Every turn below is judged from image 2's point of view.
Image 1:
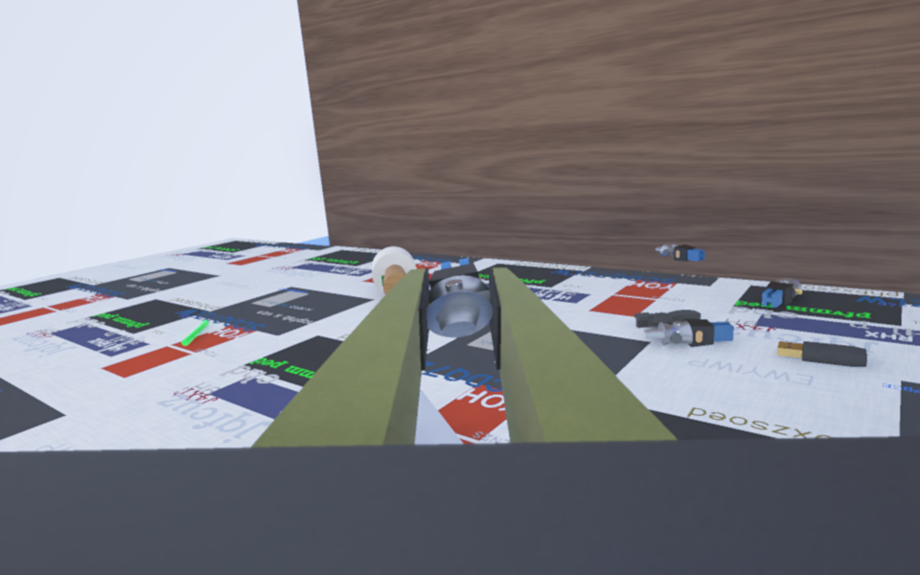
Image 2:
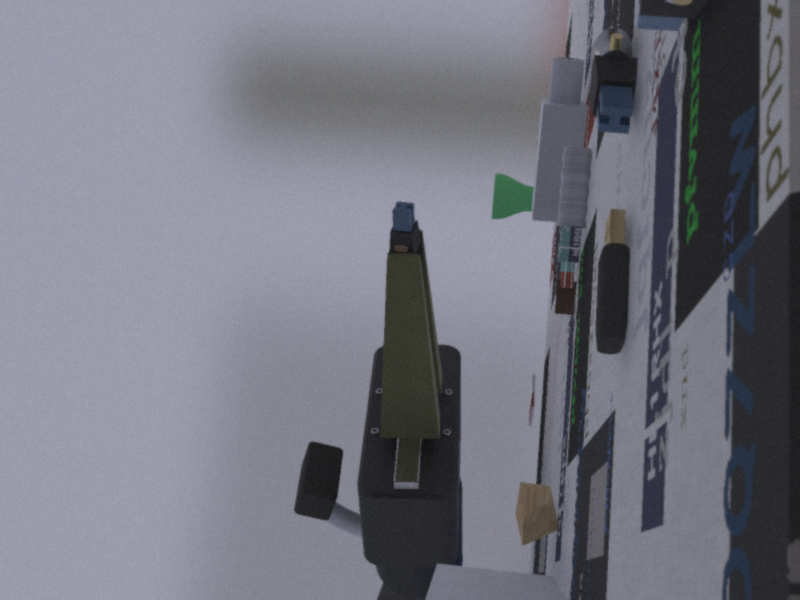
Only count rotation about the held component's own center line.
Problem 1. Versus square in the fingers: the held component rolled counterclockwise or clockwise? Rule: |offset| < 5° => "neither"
clockwise
